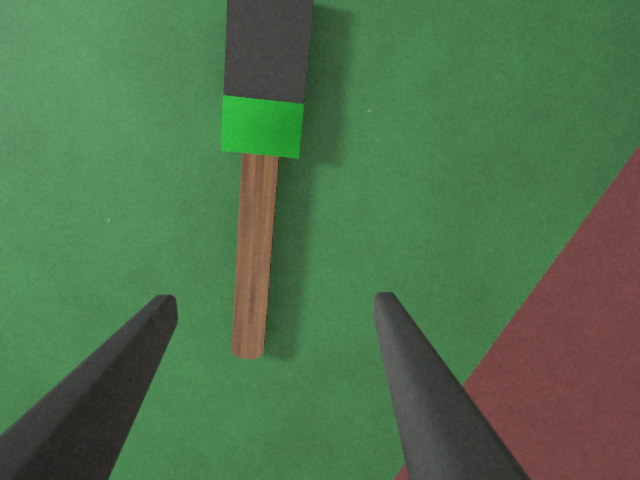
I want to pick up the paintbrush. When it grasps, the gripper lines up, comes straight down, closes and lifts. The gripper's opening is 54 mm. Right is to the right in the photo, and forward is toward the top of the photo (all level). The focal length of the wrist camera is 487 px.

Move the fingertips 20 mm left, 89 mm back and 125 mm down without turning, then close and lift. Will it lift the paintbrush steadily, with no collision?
Yes.

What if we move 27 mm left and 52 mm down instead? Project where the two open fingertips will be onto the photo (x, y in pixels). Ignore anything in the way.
(139, 244) and (284, 243)

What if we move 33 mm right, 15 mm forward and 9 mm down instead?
(297, 246) and (488, 244)

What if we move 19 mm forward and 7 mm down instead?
(177, 233) and (373, 231)

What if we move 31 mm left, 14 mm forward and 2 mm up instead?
(49, 264) and (257, 262)

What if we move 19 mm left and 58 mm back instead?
(133, 475) and (305, 472)

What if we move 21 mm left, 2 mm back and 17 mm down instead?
(125, 289) and (300, 287)

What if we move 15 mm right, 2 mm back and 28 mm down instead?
(246, 275) and (409, 273)
